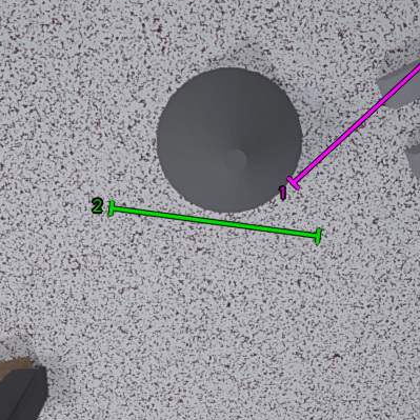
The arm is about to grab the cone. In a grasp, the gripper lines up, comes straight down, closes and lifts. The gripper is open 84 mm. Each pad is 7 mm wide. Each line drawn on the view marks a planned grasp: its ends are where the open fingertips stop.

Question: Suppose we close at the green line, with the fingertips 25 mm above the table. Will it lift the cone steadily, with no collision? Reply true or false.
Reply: false
